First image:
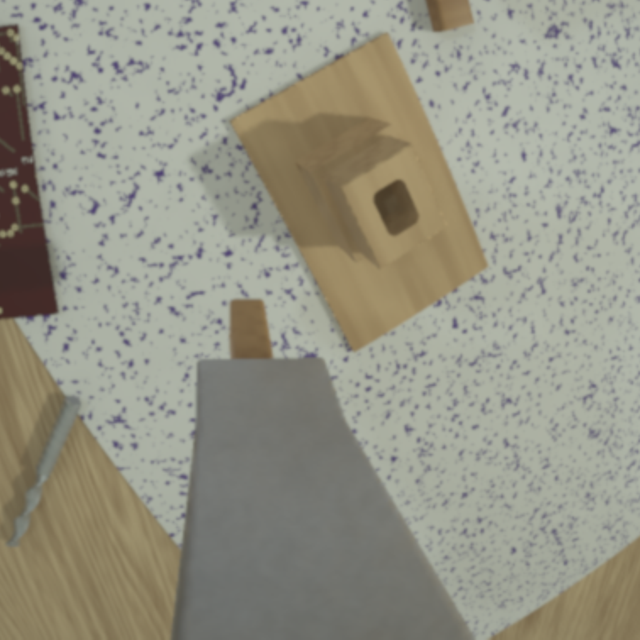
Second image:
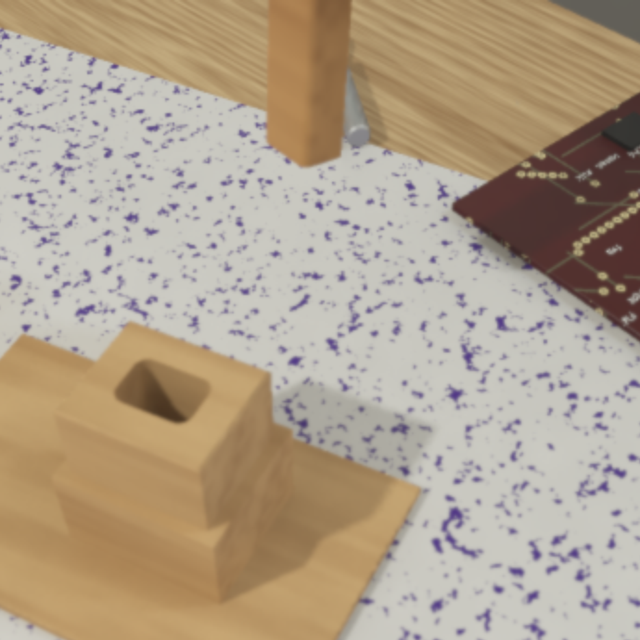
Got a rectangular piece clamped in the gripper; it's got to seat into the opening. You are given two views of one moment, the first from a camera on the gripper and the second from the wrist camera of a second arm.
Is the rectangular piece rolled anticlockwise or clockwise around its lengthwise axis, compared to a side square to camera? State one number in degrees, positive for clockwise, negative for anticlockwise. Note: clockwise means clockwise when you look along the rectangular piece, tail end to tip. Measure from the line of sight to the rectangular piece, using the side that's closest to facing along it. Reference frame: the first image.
7
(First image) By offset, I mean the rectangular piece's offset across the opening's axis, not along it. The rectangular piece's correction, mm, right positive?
35.8 mm
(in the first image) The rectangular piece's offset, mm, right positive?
-35.8 mm
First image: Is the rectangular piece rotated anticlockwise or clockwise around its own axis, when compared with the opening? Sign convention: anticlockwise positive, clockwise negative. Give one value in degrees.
-28
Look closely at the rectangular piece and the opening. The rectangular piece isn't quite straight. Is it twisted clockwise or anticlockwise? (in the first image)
clockwise
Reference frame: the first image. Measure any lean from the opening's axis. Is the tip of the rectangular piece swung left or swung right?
It's swung right.
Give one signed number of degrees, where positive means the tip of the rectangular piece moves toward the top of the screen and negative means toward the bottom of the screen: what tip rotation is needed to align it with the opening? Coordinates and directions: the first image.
-6
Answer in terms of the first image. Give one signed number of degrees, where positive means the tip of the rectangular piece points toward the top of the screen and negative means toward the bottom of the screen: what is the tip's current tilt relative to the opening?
6
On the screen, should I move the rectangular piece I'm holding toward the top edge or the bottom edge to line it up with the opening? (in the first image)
top
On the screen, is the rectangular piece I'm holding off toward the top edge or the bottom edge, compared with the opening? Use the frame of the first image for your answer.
bottom
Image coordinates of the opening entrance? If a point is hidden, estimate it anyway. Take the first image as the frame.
(396, 208)
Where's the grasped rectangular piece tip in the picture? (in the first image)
(246, 320)
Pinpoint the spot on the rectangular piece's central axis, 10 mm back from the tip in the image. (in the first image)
(249, 347)
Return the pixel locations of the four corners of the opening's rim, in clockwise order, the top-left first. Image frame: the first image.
(370, 195), (401, 176), (421, 220), (390, 239)
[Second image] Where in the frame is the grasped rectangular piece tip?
(303, 148)
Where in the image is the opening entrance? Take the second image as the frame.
(162, 390)
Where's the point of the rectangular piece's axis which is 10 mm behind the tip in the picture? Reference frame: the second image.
(306, 77)
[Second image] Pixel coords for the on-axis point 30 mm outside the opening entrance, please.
(132, 204)
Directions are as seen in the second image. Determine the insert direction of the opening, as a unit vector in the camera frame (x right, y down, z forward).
[0.06, 0.55, 0.83]
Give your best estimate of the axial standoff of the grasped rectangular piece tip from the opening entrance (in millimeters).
10.3 mm
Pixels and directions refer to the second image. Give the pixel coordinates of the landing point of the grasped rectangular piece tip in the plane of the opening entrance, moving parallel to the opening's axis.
(303, 207)
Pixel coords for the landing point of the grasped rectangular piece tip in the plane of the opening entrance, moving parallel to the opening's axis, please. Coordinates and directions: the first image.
(237, 301)
